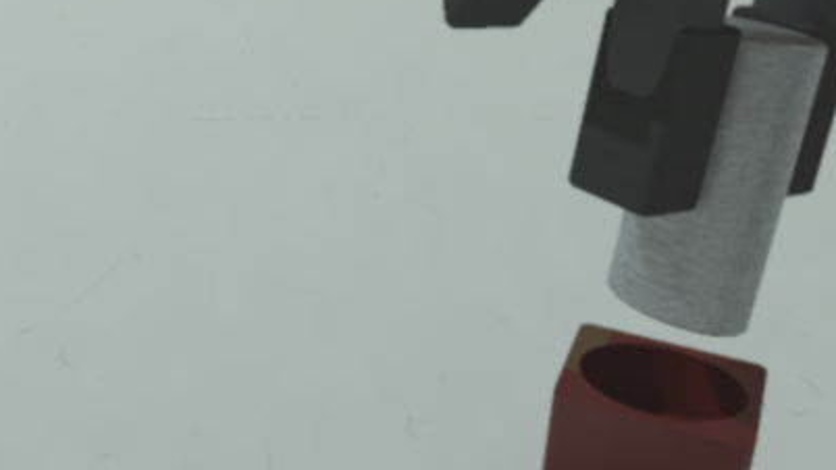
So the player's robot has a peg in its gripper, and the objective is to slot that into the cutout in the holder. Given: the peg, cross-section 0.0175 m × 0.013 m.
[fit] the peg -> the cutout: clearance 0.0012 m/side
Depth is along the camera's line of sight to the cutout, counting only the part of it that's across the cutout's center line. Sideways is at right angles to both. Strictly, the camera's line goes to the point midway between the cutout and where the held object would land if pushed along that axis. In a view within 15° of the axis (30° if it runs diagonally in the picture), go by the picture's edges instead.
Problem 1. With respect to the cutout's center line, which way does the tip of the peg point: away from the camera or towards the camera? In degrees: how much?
towards, 9°
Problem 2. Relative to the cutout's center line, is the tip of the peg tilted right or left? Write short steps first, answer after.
Tip at (674, 305)
30 mm back along its center line: (739, 60)
If it were straight, that would be at (718, 68)
The difference has a component of 18.8 px right
At about 9.85 px/mm, that's 18.8 / 9.85 = 1.9 mm
Its back end leans asin(1.9 / 30) = 4° that way, so its tip points left
=> left
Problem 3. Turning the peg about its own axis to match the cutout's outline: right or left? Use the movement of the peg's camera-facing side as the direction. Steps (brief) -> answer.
Across its tip, its midline runs from (616, 276) to (737, 337)
Matched to the cutout, that would run from (600, 285) to (751, 327)
So it's rolled about 31° left
=> right
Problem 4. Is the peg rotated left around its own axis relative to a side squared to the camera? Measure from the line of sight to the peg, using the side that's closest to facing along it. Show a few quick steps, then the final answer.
Across its tip, its midline runs from (616, 276) to (737, 337)
Square to the camera, that would run from (600, 285) to (751, 326)
So it's rolled about 32° left
=> yes
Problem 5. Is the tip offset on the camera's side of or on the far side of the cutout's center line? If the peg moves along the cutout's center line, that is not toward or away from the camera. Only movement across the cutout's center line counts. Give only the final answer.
camera's side
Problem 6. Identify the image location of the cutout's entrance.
(661, 380)
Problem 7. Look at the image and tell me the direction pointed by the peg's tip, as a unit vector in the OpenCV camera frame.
[-0.12, 0.94, 0.30]
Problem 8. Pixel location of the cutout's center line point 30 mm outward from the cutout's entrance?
(703, 160)
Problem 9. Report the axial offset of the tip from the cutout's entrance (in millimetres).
11.6 mm
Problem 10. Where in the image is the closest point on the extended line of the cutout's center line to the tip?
(676, 299)
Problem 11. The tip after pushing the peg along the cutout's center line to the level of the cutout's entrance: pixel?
(659, 386)
